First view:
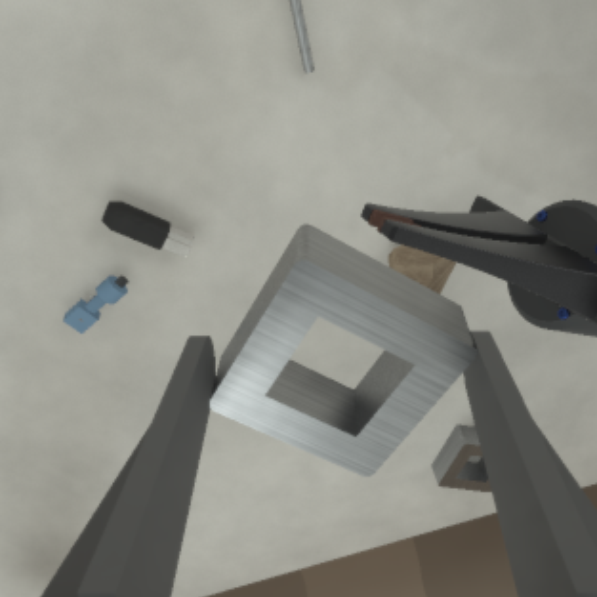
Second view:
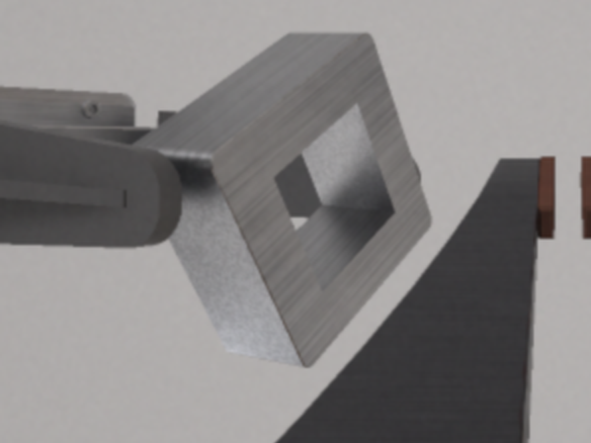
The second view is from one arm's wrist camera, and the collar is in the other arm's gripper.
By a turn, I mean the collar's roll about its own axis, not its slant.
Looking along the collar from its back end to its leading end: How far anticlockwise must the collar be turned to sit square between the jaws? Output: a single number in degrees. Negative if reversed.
31.7
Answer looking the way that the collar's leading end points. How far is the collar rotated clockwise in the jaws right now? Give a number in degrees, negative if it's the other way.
31.7
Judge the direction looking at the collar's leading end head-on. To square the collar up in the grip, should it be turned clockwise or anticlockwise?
clockwise
